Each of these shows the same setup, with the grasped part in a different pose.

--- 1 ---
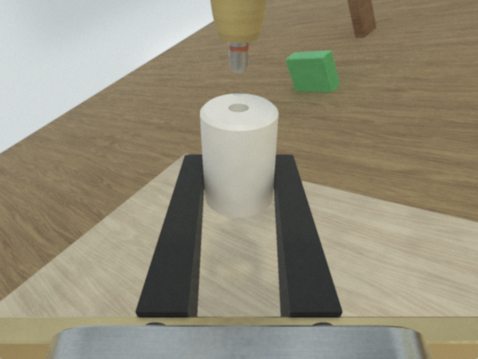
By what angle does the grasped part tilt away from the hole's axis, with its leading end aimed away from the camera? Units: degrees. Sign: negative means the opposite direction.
0
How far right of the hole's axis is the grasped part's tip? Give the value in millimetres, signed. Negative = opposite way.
0
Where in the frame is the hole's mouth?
[238, 107]
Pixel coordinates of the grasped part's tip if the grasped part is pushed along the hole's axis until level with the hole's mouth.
[238, 107]

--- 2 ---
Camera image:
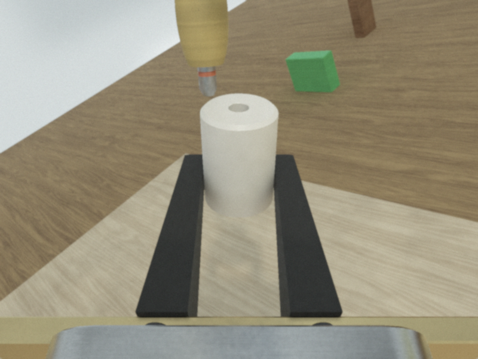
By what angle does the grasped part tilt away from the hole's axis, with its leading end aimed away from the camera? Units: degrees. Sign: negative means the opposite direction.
-10
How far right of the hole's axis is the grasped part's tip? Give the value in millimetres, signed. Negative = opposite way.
-9
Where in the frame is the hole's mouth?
[238, 107]
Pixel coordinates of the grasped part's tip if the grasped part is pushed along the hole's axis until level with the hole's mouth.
[208, 97]

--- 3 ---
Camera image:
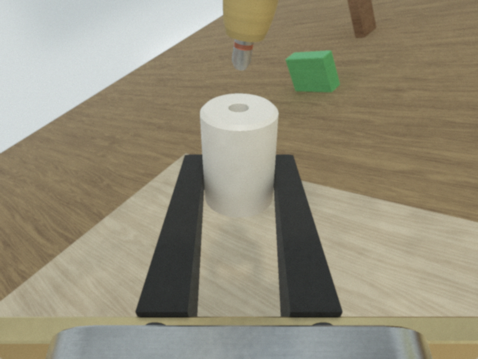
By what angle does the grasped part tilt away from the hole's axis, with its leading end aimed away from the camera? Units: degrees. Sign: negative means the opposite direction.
1
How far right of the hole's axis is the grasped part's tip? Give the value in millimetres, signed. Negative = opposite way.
0
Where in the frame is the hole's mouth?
[238, 107]
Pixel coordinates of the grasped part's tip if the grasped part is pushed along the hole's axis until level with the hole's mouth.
[239, 102]

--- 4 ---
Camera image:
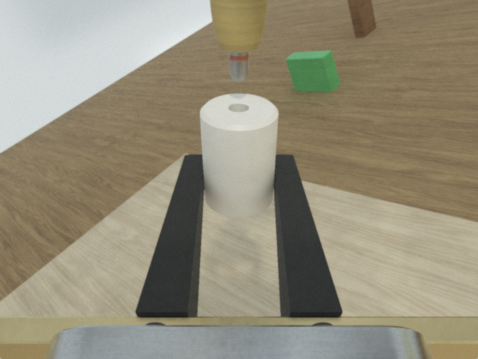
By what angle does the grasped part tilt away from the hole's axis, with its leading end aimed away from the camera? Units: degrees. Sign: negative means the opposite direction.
0
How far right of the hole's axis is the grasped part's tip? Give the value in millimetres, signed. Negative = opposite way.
0
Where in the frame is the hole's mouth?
[238, 107]
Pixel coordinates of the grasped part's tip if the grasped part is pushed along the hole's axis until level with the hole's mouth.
[238, 107]

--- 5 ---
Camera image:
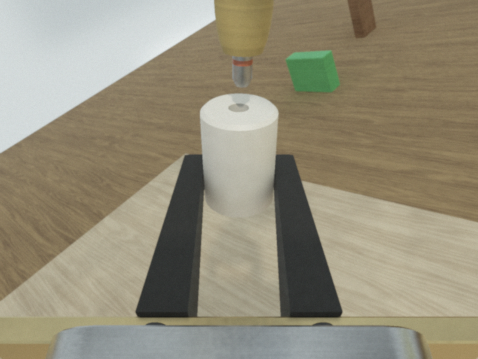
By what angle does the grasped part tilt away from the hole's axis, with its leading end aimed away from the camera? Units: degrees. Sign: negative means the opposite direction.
-2
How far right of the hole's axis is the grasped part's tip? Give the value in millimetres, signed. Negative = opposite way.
1
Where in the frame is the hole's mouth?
[238, 107]
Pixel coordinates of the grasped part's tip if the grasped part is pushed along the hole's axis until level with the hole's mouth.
[241, 113]

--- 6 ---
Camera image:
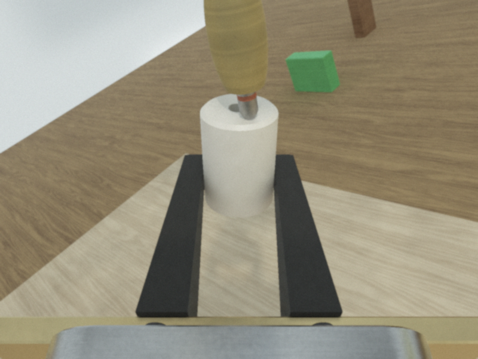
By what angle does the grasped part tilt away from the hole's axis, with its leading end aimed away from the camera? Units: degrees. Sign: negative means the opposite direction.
1
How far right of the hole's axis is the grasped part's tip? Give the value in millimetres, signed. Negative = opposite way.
3
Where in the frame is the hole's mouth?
[238, 107]
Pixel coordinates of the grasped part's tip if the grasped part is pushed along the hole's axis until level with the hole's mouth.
[249, 118]

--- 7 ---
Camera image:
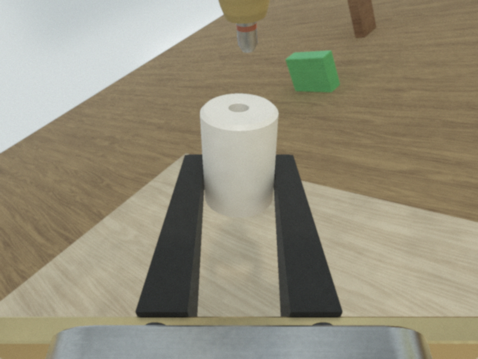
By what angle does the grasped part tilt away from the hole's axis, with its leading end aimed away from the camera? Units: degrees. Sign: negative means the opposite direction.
7
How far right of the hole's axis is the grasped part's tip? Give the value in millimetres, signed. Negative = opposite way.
3
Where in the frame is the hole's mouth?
[238, 107]
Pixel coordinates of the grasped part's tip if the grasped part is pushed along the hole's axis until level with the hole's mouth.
[247, 106]

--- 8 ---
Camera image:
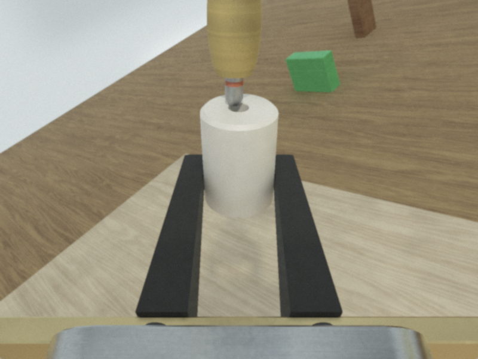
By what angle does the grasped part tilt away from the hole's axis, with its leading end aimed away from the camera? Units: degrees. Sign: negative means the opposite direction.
-5
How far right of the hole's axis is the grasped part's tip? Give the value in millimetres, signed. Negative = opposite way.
-1
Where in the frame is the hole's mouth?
[238, 107]
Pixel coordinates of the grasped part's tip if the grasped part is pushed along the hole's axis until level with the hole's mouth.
[234, 105]
